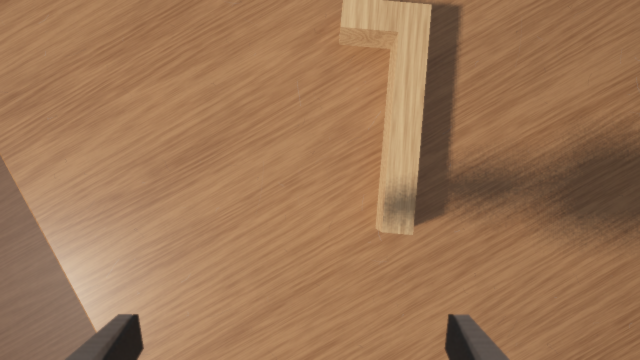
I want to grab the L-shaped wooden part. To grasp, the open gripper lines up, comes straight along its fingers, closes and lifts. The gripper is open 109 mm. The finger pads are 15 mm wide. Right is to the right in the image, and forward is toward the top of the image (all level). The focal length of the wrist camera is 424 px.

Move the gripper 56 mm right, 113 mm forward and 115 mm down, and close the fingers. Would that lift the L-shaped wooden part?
Yes.

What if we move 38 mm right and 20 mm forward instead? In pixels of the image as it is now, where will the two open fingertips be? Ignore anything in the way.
[246, 274] and [550, 274]

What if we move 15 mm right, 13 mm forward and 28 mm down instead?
[204, 278] and [461, 278]

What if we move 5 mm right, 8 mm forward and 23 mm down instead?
[177, 293] and [442, 293]
